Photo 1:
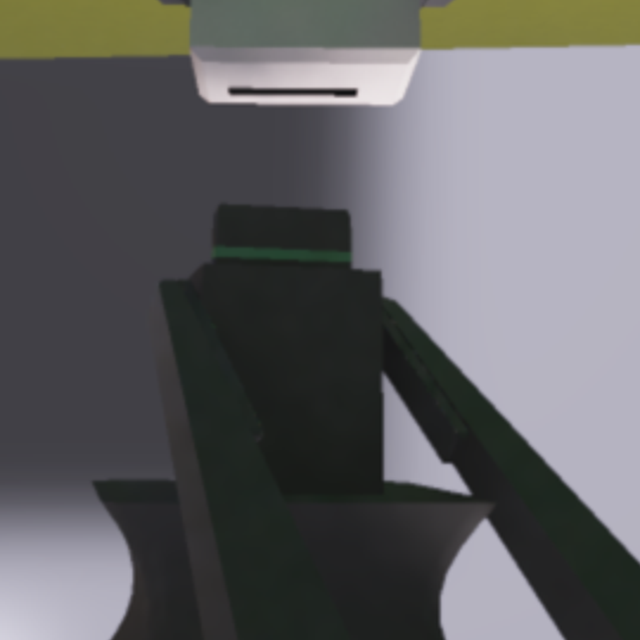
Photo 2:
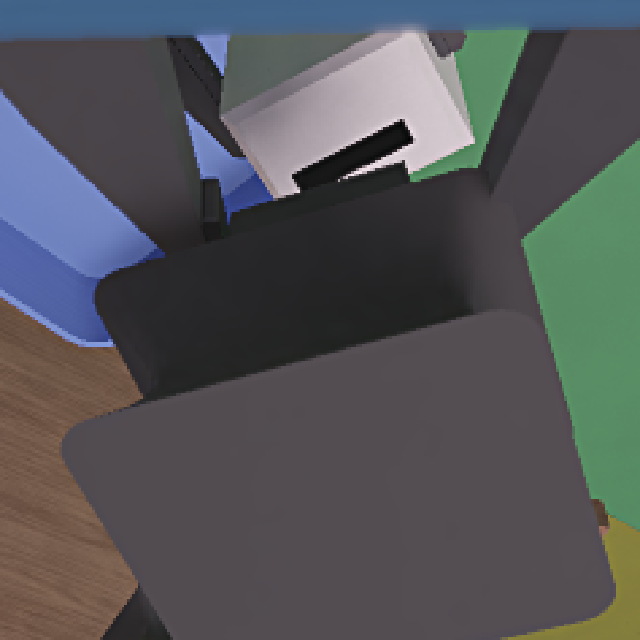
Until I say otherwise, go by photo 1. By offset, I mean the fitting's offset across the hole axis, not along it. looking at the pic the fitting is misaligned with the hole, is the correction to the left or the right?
to the right
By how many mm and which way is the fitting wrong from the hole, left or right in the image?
1 mm left
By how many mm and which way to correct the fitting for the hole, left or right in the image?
1 mm right
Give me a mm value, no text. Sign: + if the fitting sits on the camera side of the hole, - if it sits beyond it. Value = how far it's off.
4
